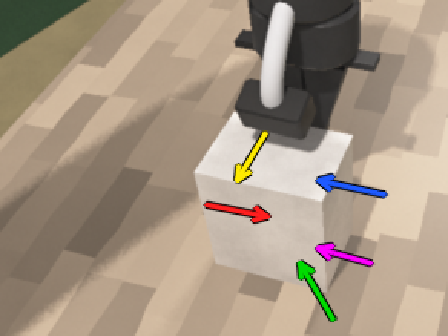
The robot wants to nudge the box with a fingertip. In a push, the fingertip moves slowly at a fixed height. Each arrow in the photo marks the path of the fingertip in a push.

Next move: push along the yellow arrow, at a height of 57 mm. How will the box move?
It slides, and turns counterclockwise by about 25° (seen from above).
